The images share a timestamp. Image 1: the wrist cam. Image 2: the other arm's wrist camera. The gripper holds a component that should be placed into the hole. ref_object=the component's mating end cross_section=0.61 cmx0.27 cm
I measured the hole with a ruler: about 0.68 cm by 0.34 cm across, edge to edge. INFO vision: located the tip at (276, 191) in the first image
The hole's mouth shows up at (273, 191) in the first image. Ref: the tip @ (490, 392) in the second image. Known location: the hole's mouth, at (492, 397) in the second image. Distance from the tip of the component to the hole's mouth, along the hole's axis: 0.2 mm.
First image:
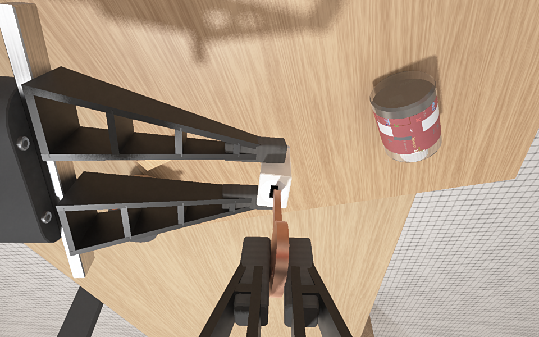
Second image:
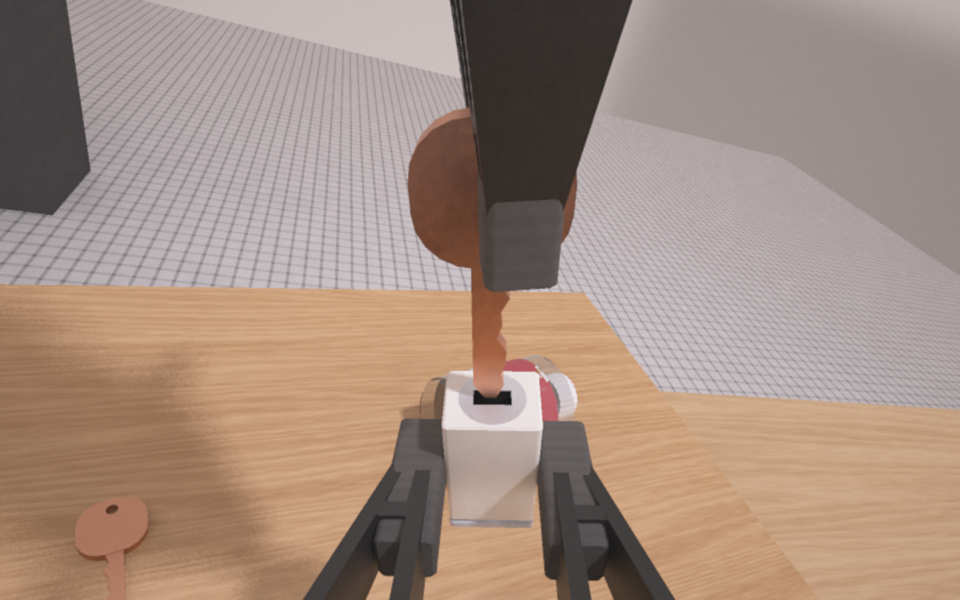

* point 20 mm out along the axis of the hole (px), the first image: (272, 221)
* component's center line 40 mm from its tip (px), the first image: (277, 261)
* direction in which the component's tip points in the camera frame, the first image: [0.01, -0.50, 0.87]
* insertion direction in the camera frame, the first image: [0.03, -0.49, 0.87]
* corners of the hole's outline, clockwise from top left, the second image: (473, 390), (511, 390), (511, 405), (472, 404)
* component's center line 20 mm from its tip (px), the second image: (491, 302)
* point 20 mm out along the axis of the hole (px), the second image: (493, 309)
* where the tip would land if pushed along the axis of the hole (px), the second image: (490, 392)
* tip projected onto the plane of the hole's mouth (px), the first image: (276, 191)
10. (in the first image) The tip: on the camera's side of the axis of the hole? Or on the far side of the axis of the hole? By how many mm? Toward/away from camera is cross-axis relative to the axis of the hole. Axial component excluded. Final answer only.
camera's side, 0.2 mm
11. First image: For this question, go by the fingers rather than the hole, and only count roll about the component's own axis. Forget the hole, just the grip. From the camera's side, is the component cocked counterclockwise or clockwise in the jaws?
clockwise
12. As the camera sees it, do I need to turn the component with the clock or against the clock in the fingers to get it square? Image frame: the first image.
against
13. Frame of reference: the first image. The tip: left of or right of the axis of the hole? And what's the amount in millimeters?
right, 1.2 mm
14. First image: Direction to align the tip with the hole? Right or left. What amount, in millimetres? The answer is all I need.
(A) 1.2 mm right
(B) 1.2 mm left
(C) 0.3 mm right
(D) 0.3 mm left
B
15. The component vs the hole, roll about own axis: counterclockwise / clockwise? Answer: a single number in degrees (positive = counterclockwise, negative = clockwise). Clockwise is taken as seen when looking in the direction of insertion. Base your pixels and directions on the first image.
0
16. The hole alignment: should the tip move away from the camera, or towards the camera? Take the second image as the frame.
towards
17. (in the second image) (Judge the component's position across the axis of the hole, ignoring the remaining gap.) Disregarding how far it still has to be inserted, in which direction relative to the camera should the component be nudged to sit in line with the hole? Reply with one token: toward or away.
toward
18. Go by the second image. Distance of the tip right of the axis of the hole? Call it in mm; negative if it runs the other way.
-0.3
